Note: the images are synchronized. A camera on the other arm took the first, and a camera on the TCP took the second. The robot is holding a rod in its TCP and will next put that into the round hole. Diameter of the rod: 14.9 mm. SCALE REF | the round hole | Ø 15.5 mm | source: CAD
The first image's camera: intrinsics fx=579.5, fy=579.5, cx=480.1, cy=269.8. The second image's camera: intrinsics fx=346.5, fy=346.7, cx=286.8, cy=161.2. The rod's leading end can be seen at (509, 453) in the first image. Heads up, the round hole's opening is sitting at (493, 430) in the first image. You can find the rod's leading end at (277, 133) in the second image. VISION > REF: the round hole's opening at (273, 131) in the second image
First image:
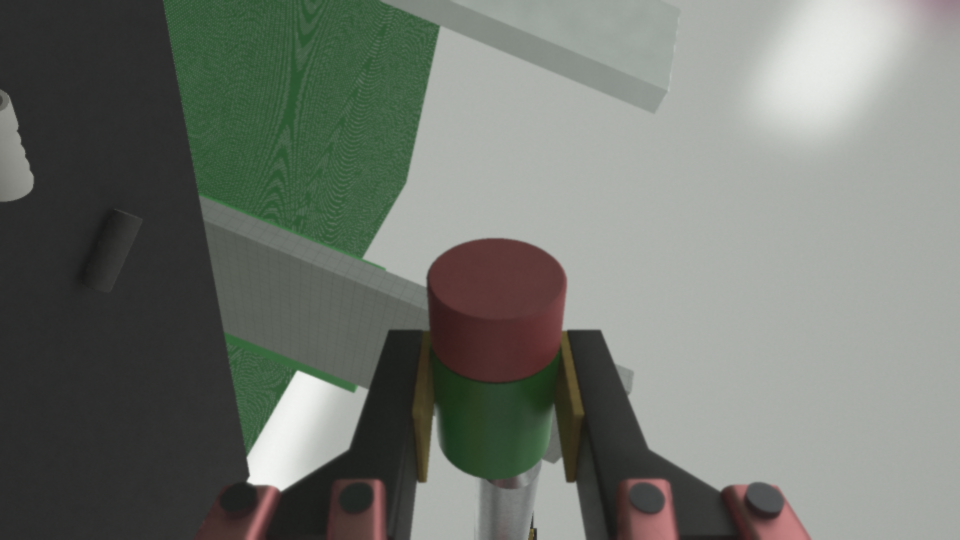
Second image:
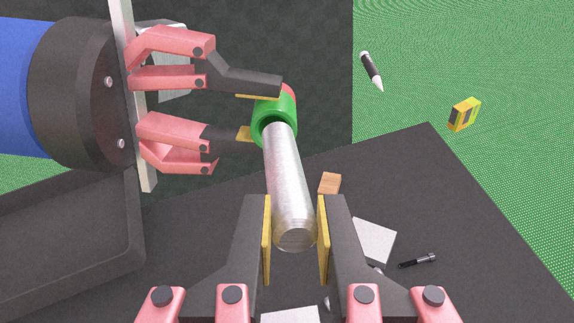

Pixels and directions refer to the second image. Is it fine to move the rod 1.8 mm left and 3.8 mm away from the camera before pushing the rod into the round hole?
Not yet. Tilt the rod's rear end 6° left, pivoting on its tip. Then make that move, and slide it straight in.
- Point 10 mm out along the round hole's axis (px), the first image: (492, 459)
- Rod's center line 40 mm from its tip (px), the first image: (501, 529)
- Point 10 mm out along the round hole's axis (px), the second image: (272, 140)
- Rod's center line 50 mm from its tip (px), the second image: (289, 202)
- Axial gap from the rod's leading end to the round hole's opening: 10.2 mm
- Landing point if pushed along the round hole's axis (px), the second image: (277, 124)
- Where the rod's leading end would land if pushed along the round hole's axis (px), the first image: (511, 424)
